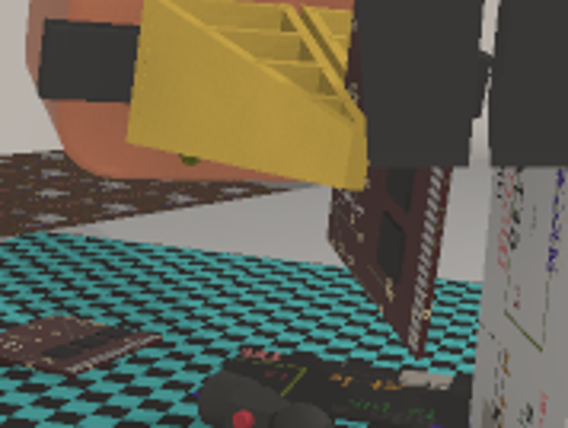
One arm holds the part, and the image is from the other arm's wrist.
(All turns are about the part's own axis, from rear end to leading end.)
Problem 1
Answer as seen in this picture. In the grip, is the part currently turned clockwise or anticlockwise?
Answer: anticlockwise

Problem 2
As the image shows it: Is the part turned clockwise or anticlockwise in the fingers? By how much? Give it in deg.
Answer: anticlockwise, 4 degrees

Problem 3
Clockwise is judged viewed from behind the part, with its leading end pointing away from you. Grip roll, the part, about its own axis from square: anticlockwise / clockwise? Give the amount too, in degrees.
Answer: clockwise, 4 degrees

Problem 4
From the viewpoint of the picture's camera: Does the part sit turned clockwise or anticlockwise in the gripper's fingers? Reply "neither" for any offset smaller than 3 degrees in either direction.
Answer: anticlockwise
